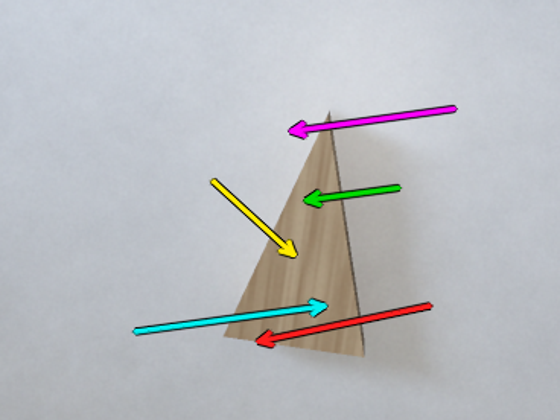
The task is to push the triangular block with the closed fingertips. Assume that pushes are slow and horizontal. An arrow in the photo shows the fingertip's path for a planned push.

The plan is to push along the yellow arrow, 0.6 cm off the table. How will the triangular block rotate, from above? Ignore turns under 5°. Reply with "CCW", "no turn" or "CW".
no turn
